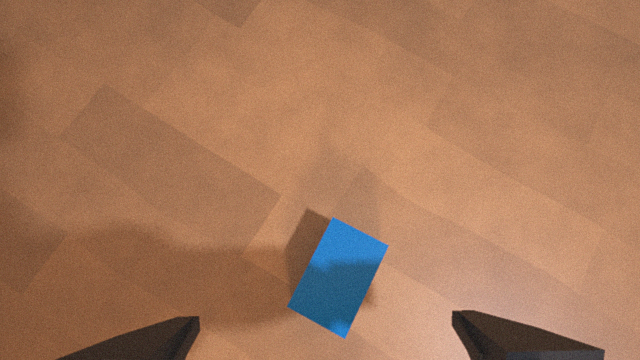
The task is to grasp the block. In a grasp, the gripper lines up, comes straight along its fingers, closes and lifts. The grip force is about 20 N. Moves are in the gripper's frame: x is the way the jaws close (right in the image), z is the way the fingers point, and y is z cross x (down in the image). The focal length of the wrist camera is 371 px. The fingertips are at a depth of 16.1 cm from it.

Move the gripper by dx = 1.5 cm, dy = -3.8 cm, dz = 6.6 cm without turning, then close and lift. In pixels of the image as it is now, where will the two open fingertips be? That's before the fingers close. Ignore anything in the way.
(255, 199) and (440, 195)

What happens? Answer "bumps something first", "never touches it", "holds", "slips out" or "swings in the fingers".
never touches it

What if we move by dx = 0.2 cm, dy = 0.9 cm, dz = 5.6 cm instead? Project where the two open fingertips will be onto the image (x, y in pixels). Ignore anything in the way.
(235, 282) and (421, 278)

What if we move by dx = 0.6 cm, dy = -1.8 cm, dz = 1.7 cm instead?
(220, 268) and (453, 262)

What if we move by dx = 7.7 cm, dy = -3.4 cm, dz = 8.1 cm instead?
(358, 198) and (532, 193)

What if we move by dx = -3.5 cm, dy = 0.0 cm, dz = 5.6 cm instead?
(171, 270) and (358, 265)

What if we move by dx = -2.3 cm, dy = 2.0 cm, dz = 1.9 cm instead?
(169, 339) and (389, 335)

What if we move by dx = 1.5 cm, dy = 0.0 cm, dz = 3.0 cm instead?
(247, 289) and (459, 284)

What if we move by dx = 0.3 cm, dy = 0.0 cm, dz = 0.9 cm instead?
(212, 311) and (449, 306)
